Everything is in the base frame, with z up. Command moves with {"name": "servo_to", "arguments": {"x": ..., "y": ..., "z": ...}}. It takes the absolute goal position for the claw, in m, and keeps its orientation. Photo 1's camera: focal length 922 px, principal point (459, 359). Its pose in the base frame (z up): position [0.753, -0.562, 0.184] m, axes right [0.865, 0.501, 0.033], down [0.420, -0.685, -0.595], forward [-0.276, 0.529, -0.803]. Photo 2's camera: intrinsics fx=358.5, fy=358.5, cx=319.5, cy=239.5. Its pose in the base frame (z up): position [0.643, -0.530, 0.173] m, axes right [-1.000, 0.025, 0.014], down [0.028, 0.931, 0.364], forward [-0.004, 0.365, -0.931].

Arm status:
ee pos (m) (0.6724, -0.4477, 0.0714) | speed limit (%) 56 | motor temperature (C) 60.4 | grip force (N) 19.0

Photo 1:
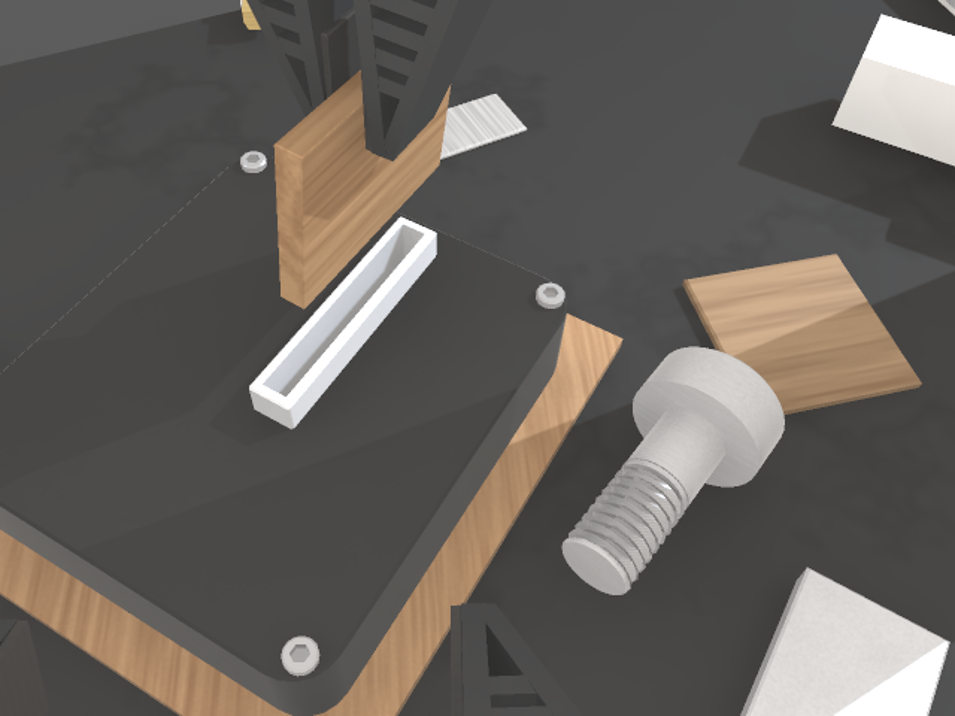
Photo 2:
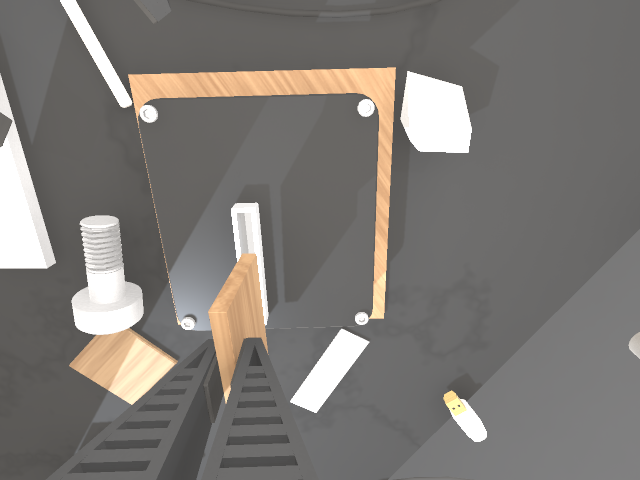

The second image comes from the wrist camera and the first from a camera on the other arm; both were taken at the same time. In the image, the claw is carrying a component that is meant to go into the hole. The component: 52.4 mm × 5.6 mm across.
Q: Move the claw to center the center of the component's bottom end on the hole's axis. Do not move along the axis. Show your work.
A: Now at (0.6724, -0.4477, 0.0714)
Move by (0.0034, -0.0126, 0.0000)
x: 0.6724 + 0.0034 = 0.6758
y: -0.4477 - 0.0126 = -0.4603
z: 0.0714 + 0.0000 = 0.0714
Final answer: {"name": "servo_to", "arguments": {"x": 0.6758, "y": -0.4603, "z": 0.0714}}
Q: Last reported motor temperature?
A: 60.4 C
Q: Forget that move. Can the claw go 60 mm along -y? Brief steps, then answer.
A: Now at (0.6724, -0.4477, 0.0714)
Move by (0.0000, -0.0600, 0.0000)
x: 0.6724 + 0.0000 = 0.6724
y: -0.4477 - 0.0600 = -0.5077
z: 0.0714 + 0.0000 = 0.0714
Final answer: {"name": "servo_to", "arguments": {"x": 0.6724, "y": -0.5077, "z": 0.0714}}
